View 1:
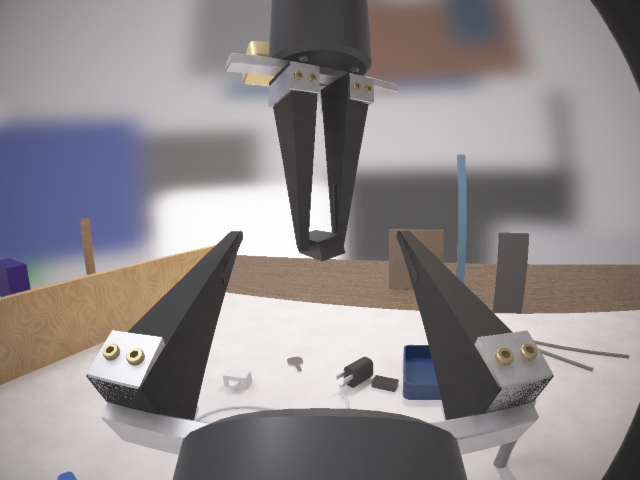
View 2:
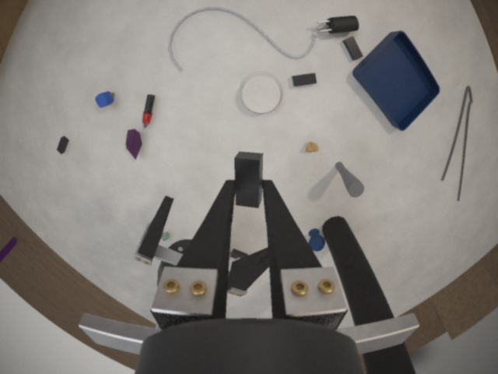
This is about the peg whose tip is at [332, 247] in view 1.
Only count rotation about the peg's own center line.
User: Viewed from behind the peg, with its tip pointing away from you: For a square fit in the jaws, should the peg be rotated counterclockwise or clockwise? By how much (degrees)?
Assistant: Counterclockwise, 13°
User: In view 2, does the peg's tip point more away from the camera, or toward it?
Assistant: Away
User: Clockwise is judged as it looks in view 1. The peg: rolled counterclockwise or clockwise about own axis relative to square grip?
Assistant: Counterclockwise
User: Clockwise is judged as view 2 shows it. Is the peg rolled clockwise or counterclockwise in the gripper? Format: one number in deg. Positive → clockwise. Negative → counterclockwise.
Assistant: 13
